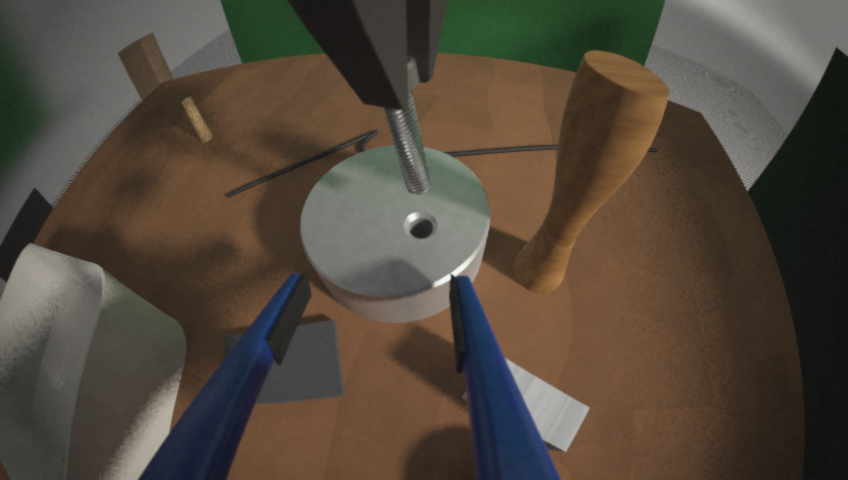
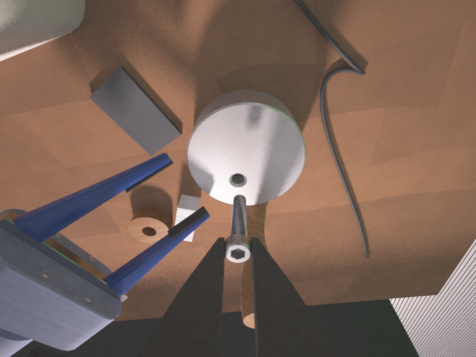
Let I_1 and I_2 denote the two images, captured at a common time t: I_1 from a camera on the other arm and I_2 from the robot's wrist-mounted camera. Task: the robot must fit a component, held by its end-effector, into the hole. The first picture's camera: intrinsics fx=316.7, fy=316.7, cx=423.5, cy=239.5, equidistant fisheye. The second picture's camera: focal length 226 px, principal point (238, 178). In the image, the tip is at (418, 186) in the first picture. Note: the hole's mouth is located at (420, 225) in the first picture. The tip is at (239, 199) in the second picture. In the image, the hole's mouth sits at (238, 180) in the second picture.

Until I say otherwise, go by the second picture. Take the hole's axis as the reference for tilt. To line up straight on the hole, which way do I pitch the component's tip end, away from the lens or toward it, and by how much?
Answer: Toward the lens, 7°

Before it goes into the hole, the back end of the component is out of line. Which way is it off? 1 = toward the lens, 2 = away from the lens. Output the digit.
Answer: 1

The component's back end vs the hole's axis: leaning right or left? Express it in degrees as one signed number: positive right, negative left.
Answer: -1
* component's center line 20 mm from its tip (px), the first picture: (409, 147)
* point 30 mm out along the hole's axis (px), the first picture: (417, 178)
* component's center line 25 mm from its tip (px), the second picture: (238, 221)
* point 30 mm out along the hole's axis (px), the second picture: (238, 204)
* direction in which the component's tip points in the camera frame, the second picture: [0.03, -0.49, 0.87]
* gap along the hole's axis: 24.2 mm
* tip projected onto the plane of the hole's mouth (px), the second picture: (239, 180)
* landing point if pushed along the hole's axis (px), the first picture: (421, 223)
